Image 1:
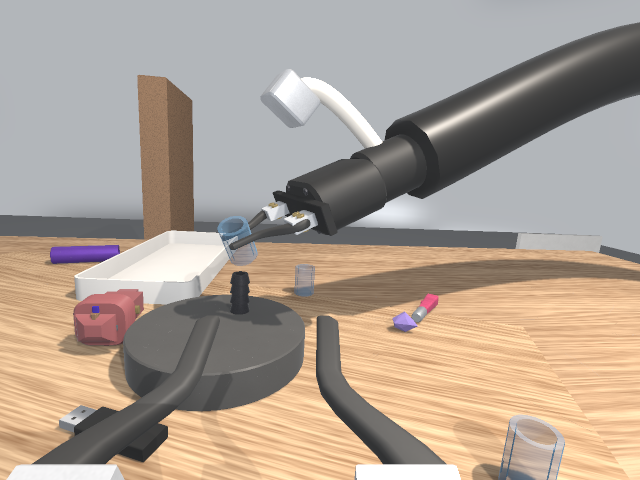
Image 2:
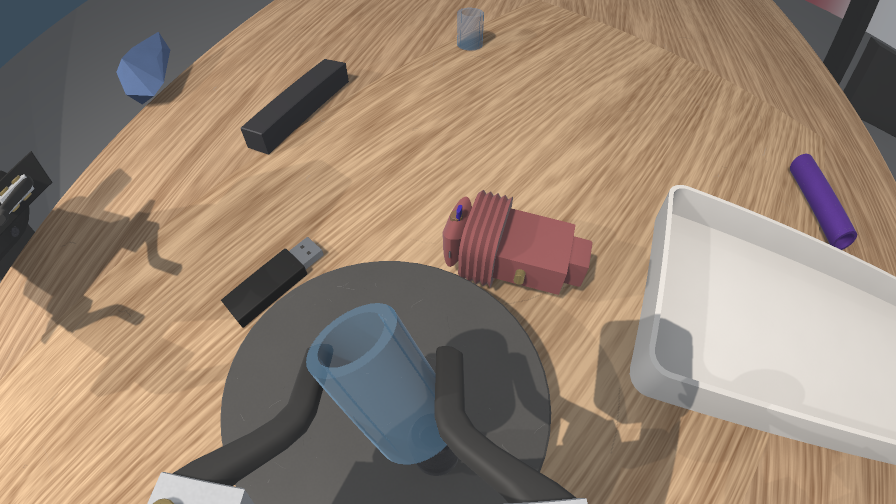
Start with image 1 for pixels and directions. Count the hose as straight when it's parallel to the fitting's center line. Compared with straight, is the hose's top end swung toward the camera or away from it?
The top end is swung toward the camera.
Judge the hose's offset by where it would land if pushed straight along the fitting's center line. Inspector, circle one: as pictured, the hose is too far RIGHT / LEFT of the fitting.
Right
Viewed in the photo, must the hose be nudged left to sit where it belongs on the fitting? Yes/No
Yes
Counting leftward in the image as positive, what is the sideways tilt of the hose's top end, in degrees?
15°
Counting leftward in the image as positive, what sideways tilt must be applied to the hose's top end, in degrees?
-15°
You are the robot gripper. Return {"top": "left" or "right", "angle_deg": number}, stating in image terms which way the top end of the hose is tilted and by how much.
{"top": "left", "angle_deg": 15}
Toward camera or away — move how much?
2.5 mm away from the camera.
